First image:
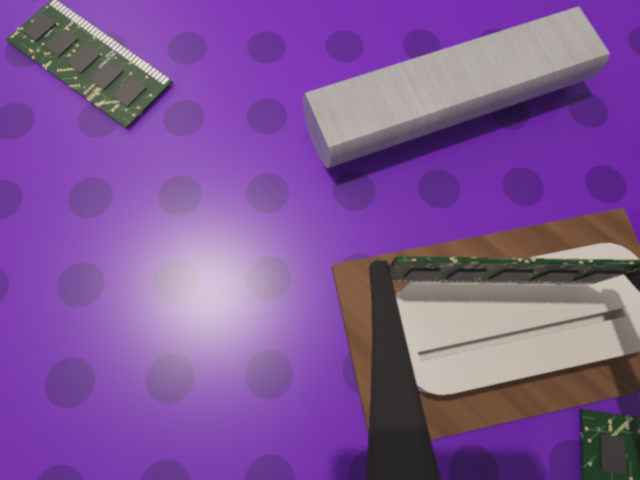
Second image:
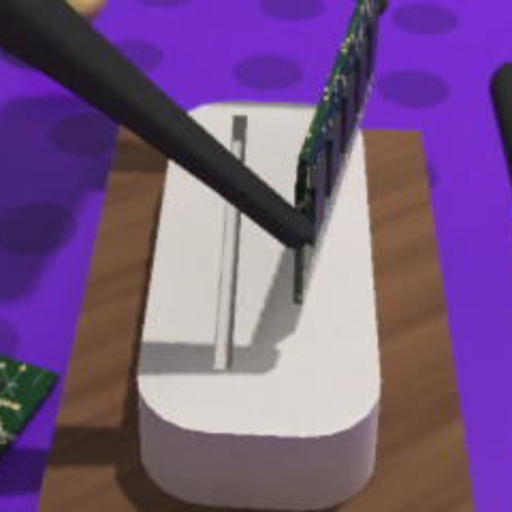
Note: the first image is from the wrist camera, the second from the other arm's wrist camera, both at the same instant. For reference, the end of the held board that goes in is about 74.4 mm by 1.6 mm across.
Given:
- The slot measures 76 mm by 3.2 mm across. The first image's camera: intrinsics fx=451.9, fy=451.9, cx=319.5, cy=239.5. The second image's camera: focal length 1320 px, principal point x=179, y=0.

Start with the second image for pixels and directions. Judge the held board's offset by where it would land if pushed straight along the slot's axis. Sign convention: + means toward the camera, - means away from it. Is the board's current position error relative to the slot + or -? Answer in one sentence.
The error is -.
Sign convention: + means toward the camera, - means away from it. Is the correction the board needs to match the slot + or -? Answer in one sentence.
The correction is +.
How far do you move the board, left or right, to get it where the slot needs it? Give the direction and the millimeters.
20.0 mm left
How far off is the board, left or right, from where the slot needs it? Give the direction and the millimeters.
20.0 mm right
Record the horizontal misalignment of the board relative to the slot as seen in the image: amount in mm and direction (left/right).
20.0 mm right
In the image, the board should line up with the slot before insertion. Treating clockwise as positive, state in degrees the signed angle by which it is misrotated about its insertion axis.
+12°
